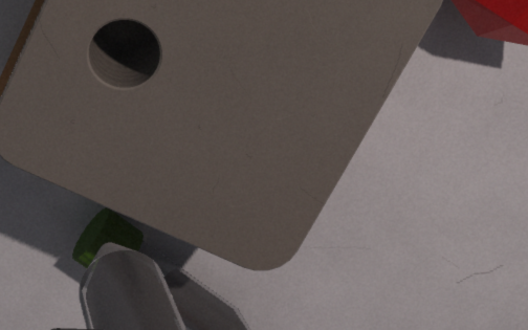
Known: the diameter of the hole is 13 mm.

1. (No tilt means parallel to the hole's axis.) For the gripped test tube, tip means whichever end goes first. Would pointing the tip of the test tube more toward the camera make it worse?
No

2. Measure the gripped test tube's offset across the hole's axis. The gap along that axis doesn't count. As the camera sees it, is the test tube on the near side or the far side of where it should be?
the far side

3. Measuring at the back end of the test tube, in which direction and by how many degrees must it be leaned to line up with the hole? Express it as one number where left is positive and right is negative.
+12°
